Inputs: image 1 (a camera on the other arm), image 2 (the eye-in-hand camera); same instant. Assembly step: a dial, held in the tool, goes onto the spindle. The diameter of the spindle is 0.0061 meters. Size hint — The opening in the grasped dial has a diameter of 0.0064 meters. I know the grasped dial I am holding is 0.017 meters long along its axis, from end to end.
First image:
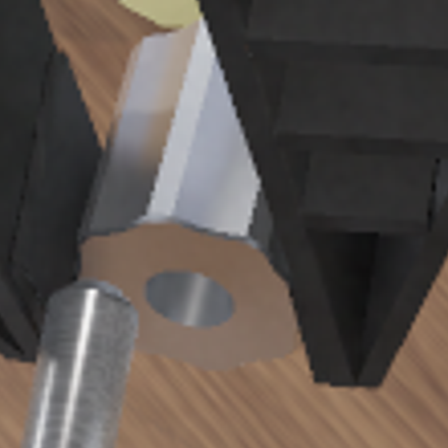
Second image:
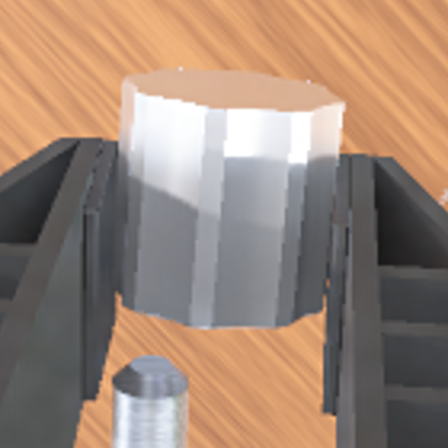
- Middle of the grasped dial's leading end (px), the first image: (189, 299)
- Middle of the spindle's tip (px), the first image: (97, 290)
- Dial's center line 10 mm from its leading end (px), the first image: (219, 183)
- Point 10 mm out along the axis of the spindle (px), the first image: (122, 157)
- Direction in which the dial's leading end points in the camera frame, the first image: [-0.20, 0.89, -0.42]
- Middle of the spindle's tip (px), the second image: (151, 364)
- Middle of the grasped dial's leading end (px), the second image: (217, 299)
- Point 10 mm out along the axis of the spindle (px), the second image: (153, 248)
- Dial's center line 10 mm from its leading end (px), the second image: (226, 178)
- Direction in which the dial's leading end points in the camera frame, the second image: [-0.10, 0.95, 0.28]
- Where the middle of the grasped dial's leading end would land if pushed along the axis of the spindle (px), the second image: (215, 332)
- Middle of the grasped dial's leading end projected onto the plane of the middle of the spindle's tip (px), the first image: (182, 338)
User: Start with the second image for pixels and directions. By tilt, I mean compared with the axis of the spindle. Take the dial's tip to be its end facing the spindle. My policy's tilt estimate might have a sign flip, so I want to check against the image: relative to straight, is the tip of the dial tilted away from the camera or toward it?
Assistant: The tip is tilted toward the camera.
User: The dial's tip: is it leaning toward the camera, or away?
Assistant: toward
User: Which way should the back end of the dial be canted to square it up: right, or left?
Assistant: It should be canted left.
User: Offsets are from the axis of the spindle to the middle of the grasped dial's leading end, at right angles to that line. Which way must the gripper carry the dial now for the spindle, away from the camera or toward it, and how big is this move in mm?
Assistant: Toward the camera, 5.9 mm.
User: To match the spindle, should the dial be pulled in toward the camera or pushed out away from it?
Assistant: Pulled in
